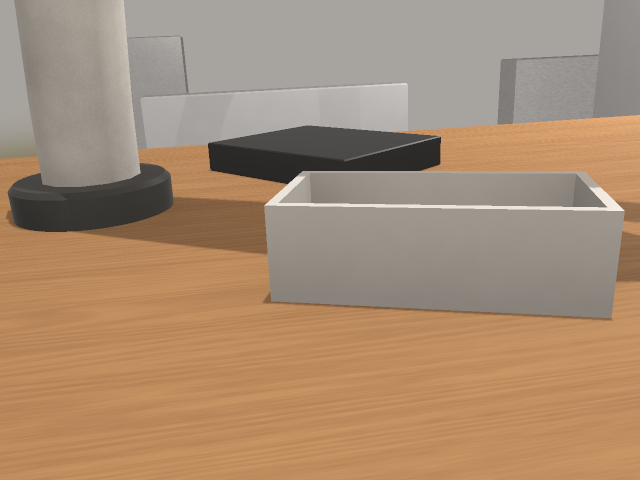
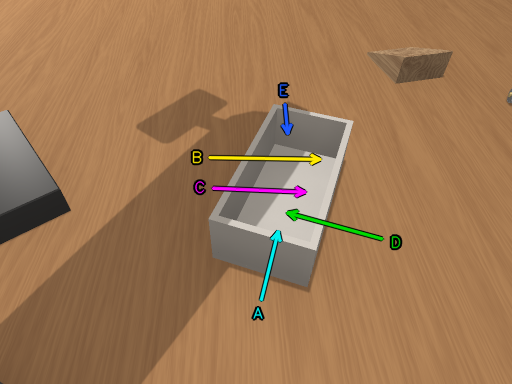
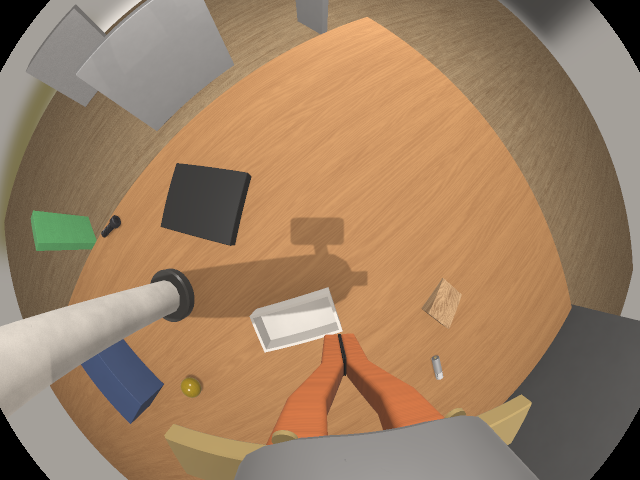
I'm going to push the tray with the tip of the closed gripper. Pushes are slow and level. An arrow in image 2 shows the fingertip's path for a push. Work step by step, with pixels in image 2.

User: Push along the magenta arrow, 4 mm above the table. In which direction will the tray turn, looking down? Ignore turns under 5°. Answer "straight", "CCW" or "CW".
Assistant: Center of mass: (287, 188)
Path: (213, 188) to (304, 192)
Looking along the push, its line passes 7 mm left of the center of mass.
Pushing on the left turns it clockwise.
Answer: CW
